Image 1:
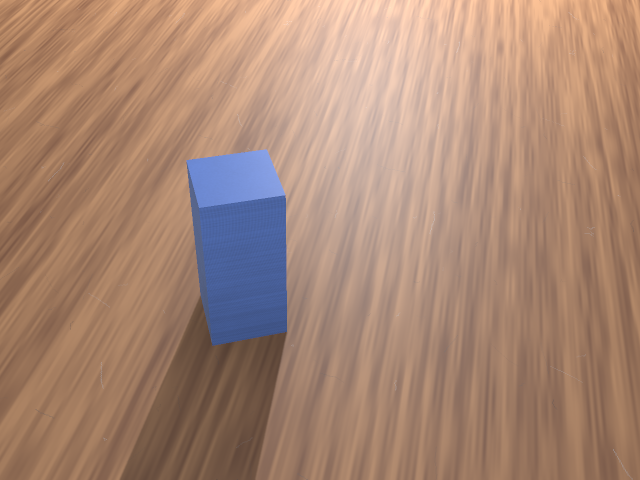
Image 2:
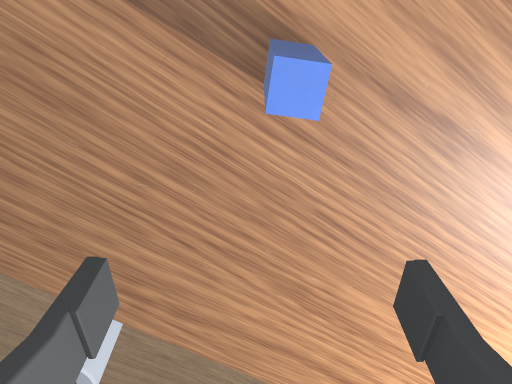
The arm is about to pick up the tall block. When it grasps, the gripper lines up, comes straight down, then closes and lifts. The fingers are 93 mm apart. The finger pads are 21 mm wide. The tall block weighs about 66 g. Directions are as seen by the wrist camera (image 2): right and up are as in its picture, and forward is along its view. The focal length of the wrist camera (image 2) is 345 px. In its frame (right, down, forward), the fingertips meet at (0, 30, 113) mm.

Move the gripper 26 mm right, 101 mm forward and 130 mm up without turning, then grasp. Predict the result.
It slips out as the fingers close.

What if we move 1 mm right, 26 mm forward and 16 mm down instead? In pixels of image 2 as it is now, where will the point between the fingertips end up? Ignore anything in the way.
(258, 304)

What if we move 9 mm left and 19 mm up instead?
(229, 222)

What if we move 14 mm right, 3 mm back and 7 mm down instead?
(301, 307)

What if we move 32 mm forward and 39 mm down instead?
(256, 356)
